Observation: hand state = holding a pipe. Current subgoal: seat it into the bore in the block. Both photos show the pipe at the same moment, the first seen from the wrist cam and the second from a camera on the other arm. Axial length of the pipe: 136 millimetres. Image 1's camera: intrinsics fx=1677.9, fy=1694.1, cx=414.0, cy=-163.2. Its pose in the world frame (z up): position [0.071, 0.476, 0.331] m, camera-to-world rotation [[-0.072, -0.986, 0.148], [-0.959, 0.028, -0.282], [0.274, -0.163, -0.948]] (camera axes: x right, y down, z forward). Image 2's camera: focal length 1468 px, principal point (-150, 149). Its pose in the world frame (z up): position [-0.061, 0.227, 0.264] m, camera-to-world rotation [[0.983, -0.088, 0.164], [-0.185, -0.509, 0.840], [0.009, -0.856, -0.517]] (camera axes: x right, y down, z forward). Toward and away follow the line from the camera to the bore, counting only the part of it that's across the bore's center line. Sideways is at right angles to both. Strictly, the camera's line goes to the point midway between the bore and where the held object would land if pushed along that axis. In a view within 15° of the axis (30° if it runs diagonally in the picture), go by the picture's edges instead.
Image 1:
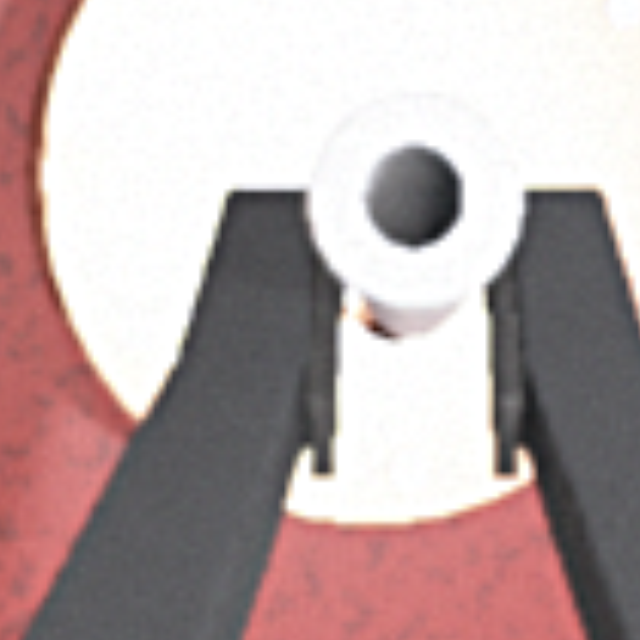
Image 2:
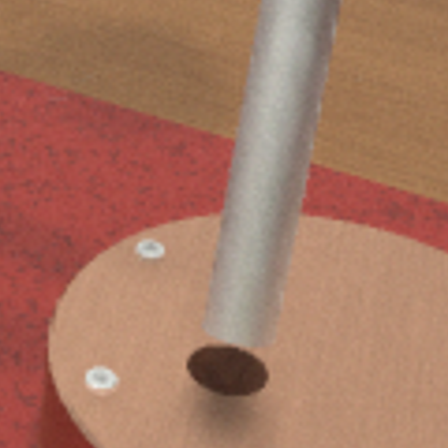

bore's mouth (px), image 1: (396, 291)
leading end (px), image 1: (414, 292)
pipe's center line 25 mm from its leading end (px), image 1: (414, 283)
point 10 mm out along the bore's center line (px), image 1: (415, 298)
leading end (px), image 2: (238, 332)
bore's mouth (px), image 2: (227, 370)
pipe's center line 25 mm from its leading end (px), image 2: (264, 196)
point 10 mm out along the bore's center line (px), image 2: (235, 325)
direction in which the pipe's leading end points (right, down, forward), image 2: [-0.11, 0.96, 0.25]
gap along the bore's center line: 8.5 mm
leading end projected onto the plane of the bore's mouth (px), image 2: (231, 370)
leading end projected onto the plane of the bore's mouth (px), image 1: (398, 286)

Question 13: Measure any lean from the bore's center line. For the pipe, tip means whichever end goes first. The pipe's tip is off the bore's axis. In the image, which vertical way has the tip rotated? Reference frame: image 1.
Down

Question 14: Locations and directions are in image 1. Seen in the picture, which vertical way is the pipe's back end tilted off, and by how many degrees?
Up, 2°

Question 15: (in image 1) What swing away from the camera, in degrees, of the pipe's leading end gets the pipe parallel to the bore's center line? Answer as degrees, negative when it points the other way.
-17
